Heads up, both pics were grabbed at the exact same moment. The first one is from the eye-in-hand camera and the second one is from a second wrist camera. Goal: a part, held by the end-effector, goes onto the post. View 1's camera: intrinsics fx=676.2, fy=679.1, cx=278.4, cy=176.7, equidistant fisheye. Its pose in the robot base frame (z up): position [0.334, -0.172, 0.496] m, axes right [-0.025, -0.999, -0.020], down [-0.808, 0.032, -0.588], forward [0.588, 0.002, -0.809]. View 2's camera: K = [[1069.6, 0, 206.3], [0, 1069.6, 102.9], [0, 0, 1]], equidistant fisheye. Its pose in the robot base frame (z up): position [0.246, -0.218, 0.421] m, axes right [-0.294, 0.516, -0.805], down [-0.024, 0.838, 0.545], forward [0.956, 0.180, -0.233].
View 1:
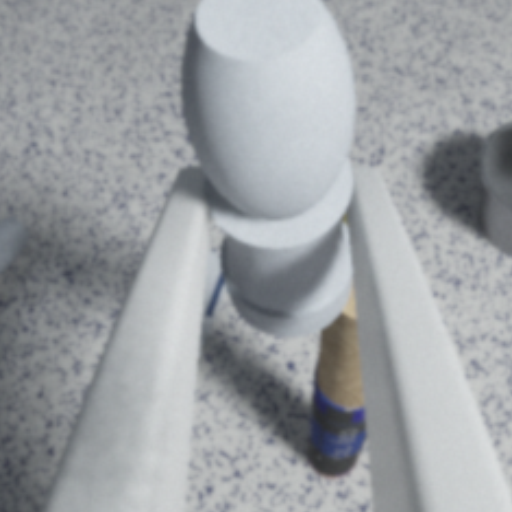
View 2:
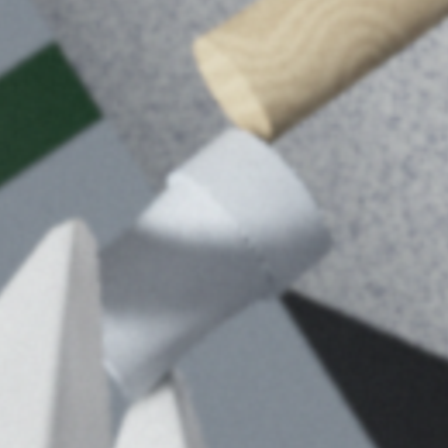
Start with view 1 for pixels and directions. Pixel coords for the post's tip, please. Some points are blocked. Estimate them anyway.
(373, 278)

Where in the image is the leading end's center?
(289, 278)

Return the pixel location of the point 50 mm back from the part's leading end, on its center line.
(270, 120)

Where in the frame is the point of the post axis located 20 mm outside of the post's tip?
(384, 222)

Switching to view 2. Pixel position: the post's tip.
(232, 93)

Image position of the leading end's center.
(278, 192)

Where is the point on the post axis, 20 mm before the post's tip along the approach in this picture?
(118, 171)

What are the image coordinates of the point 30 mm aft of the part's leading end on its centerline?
(119, 321)

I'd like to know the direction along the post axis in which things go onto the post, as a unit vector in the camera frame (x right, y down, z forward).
[0.81, -0.55, 0.23]

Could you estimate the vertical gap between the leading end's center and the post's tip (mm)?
1.9 mm

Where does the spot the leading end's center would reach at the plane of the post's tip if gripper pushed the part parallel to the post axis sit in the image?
(288, 184)

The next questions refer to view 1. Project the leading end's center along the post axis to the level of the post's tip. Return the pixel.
(289, 283)

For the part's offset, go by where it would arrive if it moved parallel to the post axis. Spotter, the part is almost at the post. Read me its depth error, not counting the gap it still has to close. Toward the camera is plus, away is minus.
+2.7 mm

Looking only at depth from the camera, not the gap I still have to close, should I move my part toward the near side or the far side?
Toward the far side.

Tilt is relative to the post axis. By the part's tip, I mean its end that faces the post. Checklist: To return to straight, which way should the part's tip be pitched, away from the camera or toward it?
The tip should be pitched 5° toward the camera.

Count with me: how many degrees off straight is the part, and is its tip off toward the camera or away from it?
5 degrees, away from the camera.
